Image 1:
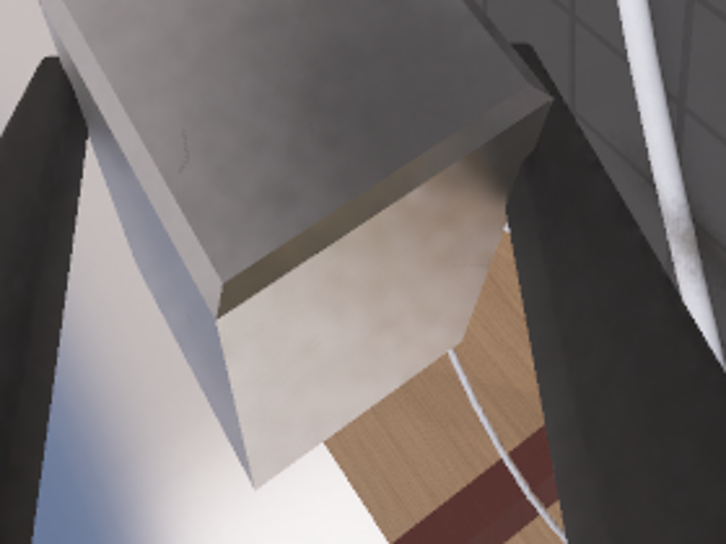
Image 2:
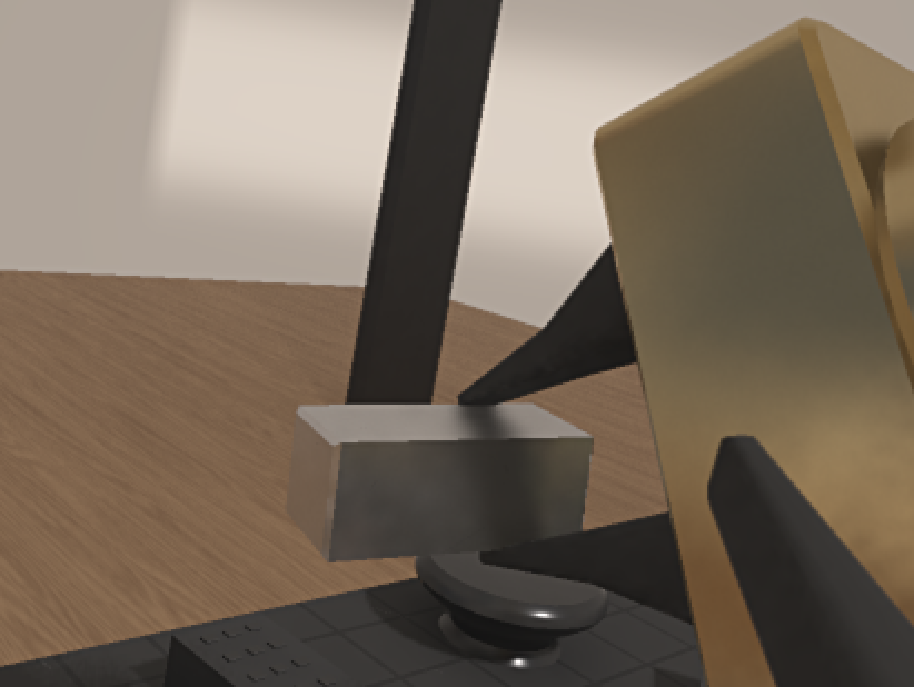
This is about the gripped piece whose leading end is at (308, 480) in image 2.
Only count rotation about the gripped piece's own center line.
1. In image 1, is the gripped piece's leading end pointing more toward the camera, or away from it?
away
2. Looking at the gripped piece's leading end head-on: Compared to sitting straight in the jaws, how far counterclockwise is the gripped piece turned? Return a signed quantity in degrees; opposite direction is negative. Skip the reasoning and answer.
-30.7
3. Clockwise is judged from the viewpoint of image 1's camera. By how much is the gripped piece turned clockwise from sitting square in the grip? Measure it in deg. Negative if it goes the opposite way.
-30.7
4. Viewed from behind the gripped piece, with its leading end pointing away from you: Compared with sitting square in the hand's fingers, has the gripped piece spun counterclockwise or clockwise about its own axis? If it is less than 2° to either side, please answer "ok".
counterclockwise
